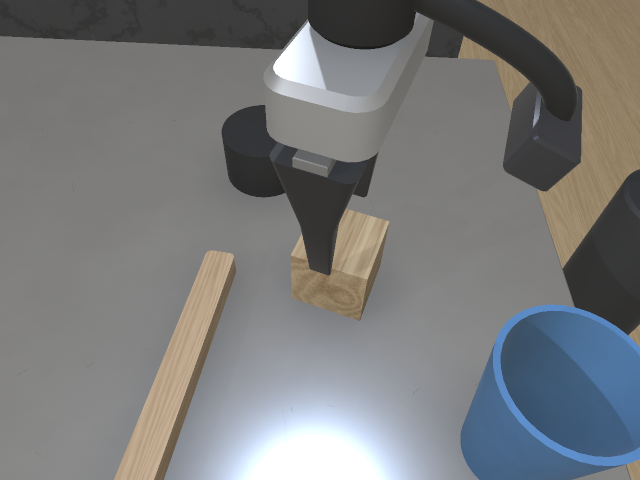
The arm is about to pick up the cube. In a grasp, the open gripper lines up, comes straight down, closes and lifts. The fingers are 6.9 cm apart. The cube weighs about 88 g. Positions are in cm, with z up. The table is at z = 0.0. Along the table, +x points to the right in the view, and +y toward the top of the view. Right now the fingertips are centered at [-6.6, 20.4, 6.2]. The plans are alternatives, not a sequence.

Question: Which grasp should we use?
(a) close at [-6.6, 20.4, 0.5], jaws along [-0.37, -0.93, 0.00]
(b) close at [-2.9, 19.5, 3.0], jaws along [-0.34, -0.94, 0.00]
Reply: (a)

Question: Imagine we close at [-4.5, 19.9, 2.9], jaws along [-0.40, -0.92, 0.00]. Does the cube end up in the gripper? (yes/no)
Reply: yes

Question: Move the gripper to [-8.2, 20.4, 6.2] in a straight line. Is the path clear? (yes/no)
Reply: yes

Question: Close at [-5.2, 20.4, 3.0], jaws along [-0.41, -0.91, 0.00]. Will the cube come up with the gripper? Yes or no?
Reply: Yes

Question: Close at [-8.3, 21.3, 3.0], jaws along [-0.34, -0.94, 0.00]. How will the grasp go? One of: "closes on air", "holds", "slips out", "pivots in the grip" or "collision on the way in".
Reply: holds

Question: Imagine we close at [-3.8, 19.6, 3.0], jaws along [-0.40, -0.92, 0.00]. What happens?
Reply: It's held firmly, and lifts cleanly.

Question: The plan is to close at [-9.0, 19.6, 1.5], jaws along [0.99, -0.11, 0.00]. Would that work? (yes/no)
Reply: no

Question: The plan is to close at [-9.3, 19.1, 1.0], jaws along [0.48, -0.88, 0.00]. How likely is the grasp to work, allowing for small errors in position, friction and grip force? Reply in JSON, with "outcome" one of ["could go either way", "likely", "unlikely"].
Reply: {"outcome": "unlikely"}

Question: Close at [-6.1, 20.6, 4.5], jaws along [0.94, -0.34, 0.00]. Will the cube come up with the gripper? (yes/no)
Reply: yes
